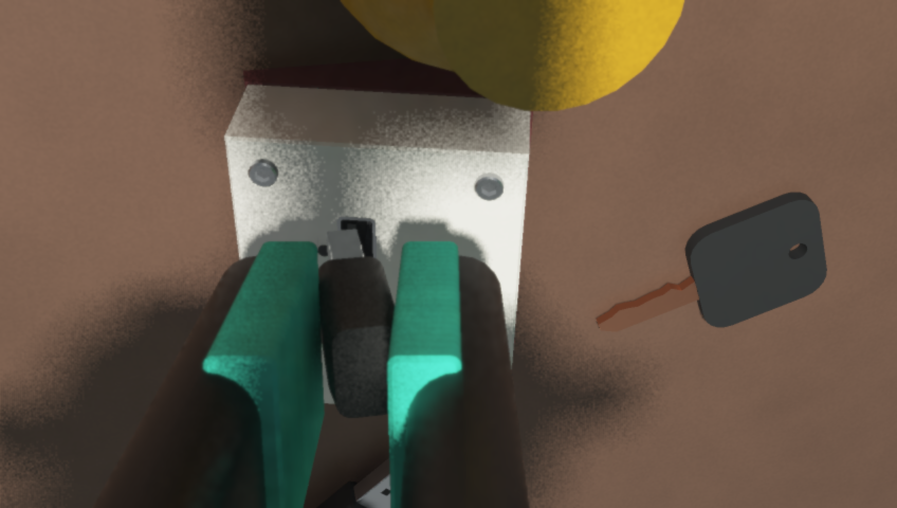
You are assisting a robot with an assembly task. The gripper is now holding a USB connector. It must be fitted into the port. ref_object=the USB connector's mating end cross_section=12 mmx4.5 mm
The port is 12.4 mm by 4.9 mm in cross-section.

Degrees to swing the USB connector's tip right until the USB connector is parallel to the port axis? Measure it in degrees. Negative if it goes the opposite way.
10.9
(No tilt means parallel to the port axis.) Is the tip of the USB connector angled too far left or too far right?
Too far left
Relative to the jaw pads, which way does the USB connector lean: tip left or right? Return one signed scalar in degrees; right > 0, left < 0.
-10.3
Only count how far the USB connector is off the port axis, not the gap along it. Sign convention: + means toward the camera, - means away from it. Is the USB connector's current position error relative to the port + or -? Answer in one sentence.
The error is +.
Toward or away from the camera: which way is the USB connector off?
Toward the camera
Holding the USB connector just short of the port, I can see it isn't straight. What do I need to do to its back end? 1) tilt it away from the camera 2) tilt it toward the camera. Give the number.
1
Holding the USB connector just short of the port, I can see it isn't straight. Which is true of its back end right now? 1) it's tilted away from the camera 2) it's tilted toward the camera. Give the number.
2
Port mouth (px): (357, 252)
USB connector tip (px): (343, 266)
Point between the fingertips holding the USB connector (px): (362, 332)
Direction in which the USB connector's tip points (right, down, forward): [-0.18, -0.41, 0.90]
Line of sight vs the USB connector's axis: 25.3°
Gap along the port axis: 9.1 mm
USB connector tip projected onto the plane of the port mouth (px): (352, 230)
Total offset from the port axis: 4.3 mm
